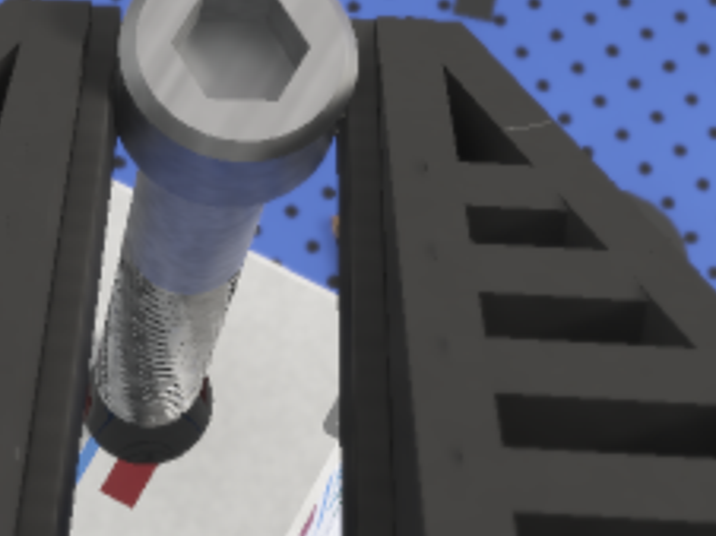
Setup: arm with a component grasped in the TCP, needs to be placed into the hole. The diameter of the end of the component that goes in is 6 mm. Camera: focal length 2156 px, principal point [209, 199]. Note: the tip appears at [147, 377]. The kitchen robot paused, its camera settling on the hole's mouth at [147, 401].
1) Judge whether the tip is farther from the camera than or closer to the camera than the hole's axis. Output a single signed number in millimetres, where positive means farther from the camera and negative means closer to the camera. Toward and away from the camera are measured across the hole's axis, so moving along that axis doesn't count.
1

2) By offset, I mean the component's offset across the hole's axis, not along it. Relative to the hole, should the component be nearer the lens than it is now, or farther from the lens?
Nearer

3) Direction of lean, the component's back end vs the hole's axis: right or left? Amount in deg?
Right, 6°
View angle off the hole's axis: 17°

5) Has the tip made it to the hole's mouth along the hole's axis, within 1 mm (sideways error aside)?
Yes
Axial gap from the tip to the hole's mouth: 0 mm
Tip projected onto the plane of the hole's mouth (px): [147, 380]
